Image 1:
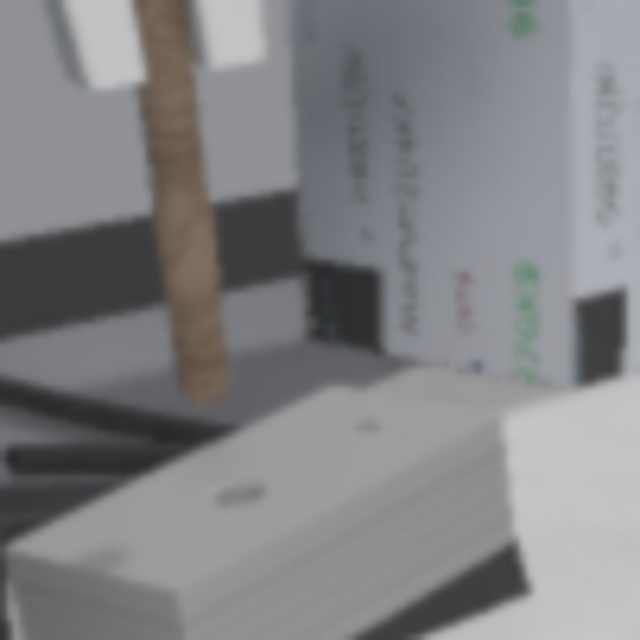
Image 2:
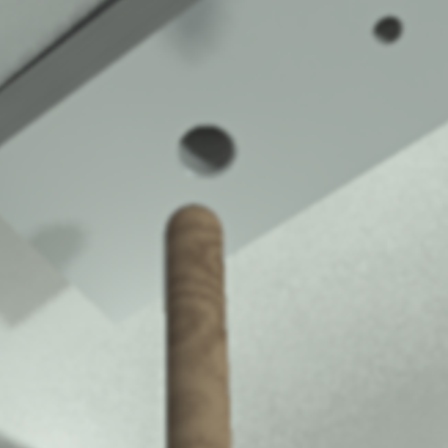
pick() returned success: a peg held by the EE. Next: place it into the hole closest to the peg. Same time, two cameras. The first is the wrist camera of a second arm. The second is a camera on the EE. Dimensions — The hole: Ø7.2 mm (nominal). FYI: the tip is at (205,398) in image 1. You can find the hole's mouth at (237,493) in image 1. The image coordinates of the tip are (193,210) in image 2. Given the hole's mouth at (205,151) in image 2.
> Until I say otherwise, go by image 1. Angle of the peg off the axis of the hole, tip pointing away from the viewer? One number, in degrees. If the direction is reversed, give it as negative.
+20

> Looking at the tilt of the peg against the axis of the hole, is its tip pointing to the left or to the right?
Left

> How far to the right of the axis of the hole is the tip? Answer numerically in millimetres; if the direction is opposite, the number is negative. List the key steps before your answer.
Tip at (205,398), hole at (237,493)
Gap along the axis ≈ 13.4 mm
Pushed straight in, it lands at (222,496)
Its miss has a component of 14.9 px to the left
Scale that way ≈ 7.62 px/mm
Offset = 14.9 / 7.62 = 2.0 mm
Answer: -2.0

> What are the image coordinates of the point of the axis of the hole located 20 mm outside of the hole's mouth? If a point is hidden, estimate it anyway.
(212,346)

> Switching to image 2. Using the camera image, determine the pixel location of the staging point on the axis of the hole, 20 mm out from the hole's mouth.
(212,243)

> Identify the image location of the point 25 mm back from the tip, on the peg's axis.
(197,405)

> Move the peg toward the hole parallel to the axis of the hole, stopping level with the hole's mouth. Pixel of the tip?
(190,151)
